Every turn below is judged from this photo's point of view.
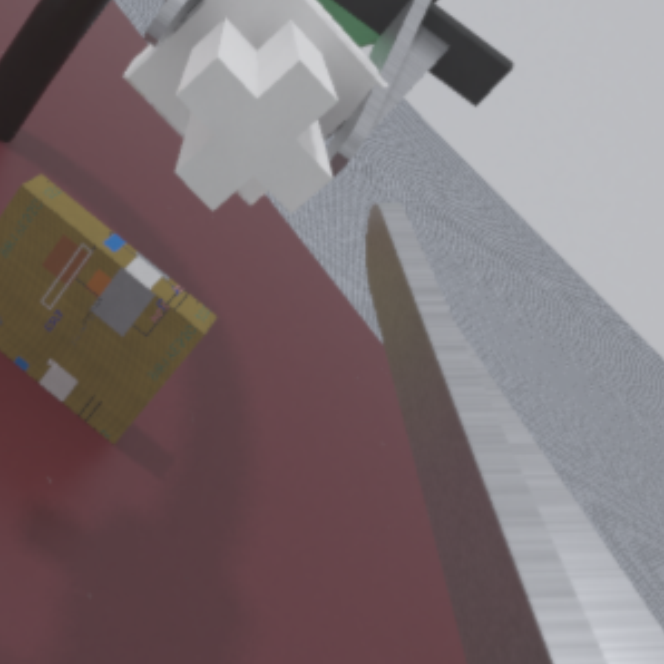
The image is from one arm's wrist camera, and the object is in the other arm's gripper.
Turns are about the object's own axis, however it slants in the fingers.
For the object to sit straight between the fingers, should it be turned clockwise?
No
